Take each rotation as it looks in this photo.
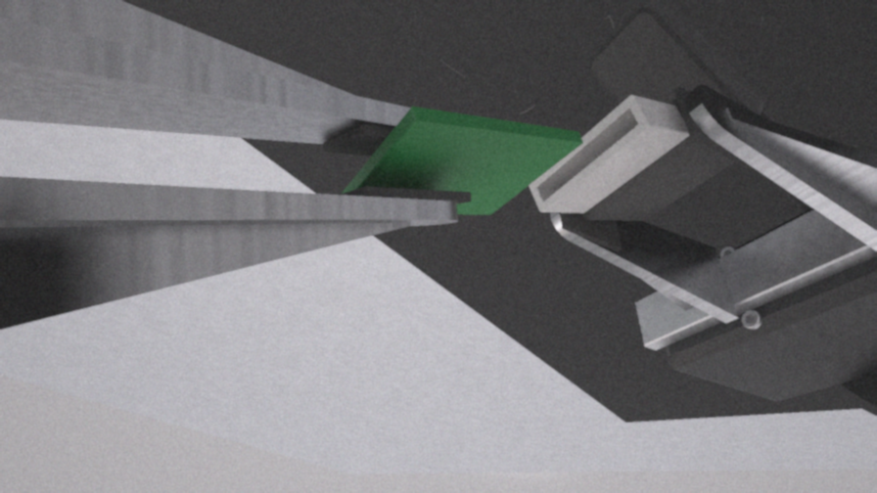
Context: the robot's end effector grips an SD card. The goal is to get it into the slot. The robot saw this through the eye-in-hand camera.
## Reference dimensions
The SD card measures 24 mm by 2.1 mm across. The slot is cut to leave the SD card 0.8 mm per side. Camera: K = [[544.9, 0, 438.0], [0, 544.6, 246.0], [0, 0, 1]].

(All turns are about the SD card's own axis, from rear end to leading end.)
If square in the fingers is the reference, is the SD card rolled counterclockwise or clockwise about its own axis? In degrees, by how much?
Counterclockwise, 22 deg
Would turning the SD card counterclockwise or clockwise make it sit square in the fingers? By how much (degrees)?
Clockwise, 22 deg
